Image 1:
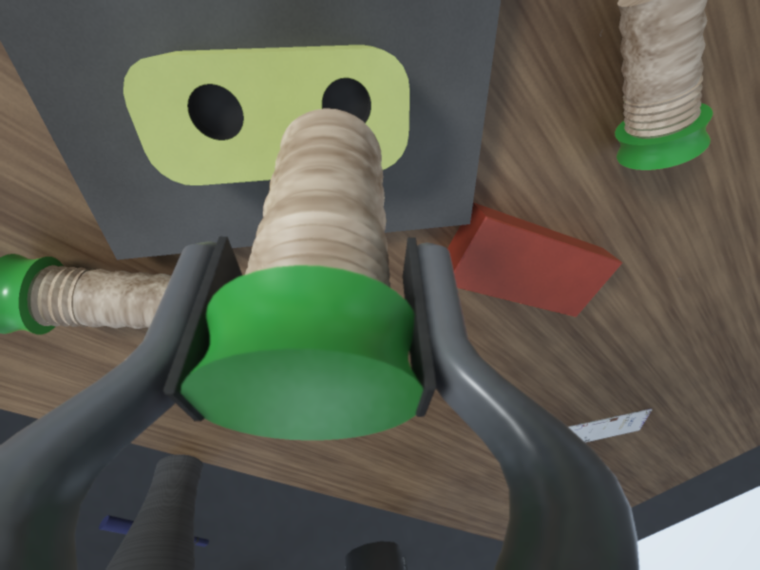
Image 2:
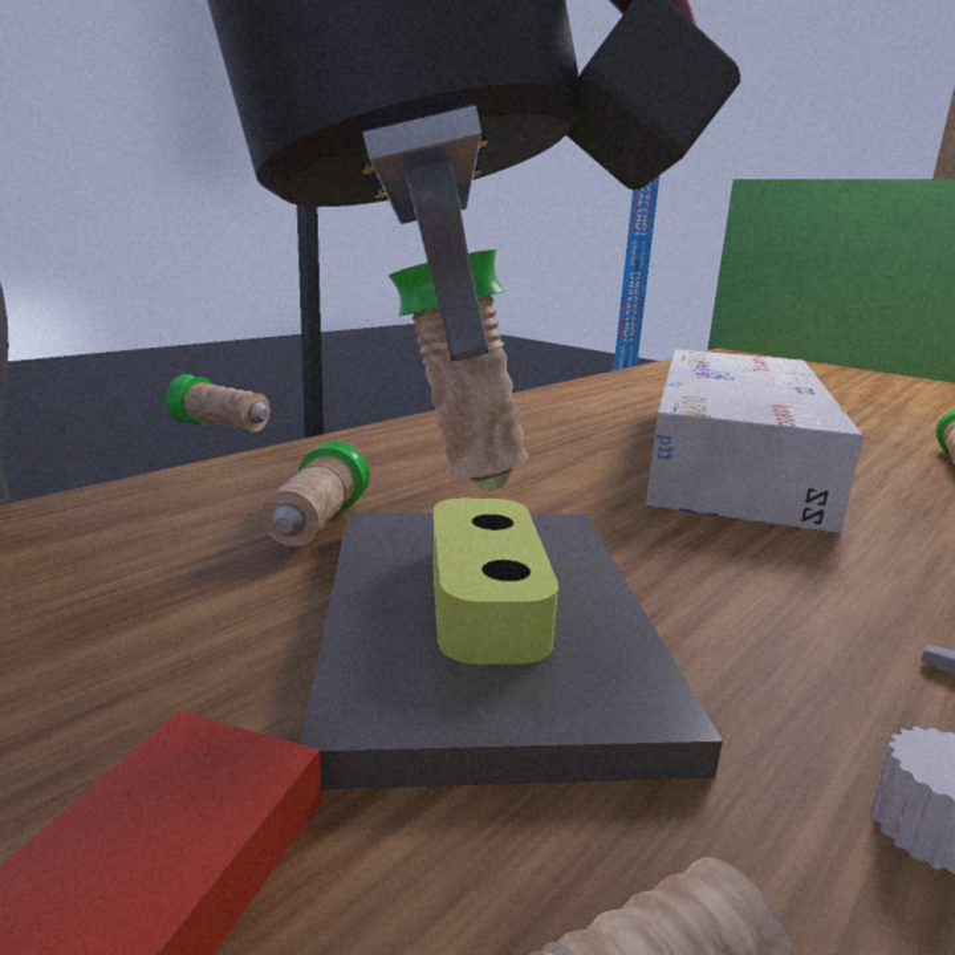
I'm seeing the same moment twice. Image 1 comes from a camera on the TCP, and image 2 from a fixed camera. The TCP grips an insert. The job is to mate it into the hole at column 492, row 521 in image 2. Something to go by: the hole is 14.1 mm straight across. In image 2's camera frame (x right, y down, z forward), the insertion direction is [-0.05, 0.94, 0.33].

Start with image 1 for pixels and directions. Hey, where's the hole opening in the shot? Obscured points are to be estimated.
(216, 113)
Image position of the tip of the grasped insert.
(333, 144)
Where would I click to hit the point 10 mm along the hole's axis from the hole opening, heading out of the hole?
(208, 121)
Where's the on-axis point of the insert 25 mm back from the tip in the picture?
(326, 214)
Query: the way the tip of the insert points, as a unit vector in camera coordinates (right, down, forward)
[-0.03, -0.77, 0.63]
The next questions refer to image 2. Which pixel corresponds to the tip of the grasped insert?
(493, 487)
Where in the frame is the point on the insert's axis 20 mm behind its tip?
(478, 418)
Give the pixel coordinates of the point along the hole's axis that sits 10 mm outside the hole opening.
(494, 493)
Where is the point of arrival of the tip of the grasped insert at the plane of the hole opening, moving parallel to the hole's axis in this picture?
(489, 561)
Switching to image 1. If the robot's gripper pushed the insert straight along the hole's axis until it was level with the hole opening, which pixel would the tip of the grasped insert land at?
(327, 122)
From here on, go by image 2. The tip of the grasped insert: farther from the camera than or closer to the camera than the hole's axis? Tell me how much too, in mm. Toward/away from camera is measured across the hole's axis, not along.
30 mm closer
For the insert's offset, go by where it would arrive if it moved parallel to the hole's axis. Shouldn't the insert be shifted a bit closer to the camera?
No
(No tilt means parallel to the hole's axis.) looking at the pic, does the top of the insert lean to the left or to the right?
left
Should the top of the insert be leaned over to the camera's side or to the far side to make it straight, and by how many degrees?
To the camera's side, 6 degrees.
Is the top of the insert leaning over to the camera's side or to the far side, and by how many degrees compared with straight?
To the far side, 6 degrees.
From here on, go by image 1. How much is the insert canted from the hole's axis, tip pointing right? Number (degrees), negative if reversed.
7
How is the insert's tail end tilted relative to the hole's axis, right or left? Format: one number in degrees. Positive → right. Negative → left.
-7
